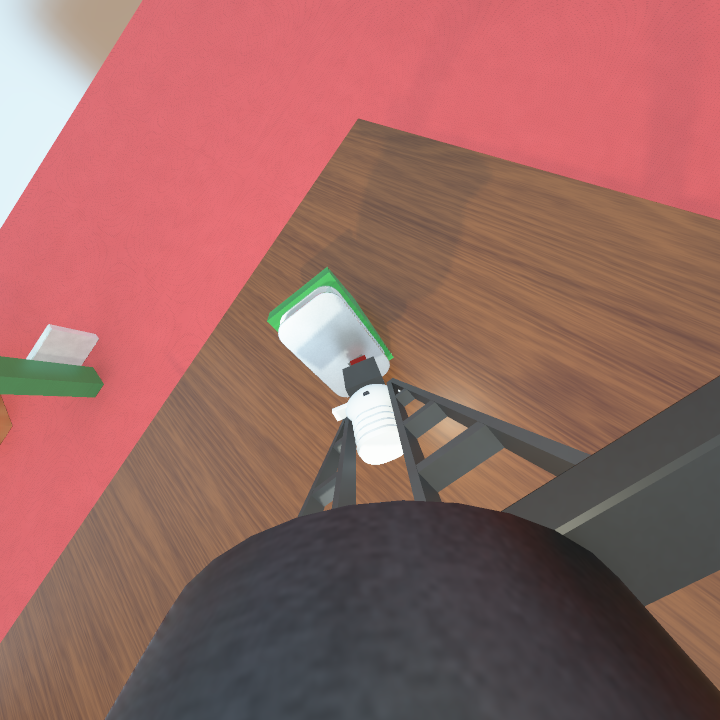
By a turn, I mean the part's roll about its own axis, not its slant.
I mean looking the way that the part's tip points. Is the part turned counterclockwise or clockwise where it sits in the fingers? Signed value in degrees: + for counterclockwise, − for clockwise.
-19
